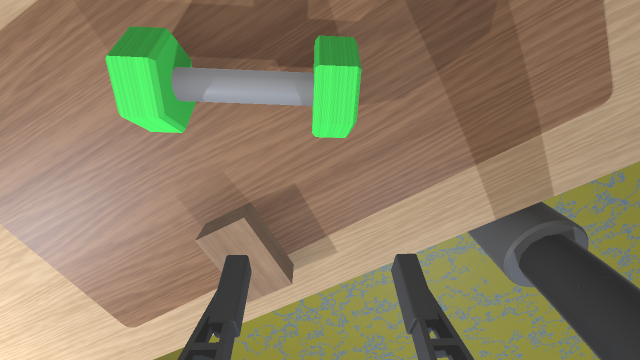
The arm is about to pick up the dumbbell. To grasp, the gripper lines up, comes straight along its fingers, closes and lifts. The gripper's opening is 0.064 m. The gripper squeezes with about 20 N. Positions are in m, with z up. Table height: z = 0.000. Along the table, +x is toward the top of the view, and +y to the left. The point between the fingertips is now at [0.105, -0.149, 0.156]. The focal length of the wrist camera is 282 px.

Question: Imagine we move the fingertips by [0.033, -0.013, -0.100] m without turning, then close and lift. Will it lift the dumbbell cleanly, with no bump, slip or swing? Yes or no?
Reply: No

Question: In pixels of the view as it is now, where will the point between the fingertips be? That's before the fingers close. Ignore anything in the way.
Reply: [334, 133]

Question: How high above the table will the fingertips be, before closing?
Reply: 0.056 m
